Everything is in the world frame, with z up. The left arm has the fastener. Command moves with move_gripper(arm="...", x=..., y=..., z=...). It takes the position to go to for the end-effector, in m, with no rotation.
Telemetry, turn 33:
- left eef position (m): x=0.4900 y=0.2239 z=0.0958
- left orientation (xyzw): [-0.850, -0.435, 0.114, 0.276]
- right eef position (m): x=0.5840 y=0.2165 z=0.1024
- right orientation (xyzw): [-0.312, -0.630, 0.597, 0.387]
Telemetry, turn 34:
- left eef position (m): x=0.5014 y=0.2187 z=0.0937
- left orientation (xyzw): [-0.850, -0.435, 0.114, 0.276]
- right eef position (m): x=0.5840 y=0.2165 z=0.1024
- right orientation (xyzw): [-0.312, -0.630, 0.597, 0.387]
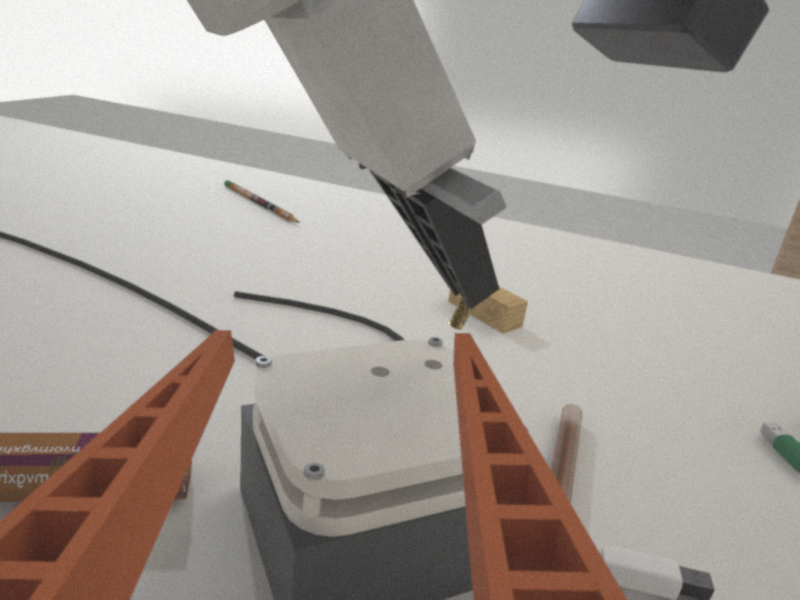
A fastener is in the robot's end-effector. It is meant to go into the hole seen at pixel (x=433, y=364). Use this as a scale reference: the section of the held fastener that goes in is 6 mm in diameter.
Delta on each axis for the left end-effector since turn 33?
x=0.0114 y=-0.0052 z=-0.0021
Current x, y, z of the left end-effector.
x=0.5014 y=0.2187 z=0.0937
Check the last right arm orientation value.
[-0.312, -0.630, 0.597, 0.387]
